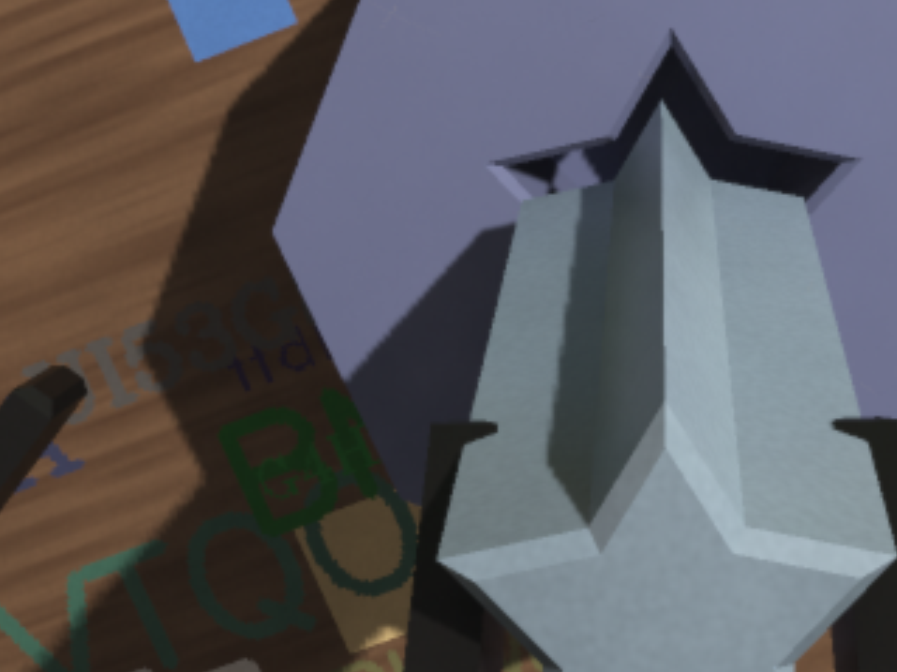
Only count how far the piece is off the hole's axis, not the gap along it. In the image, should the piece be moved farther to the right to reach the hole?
Yes
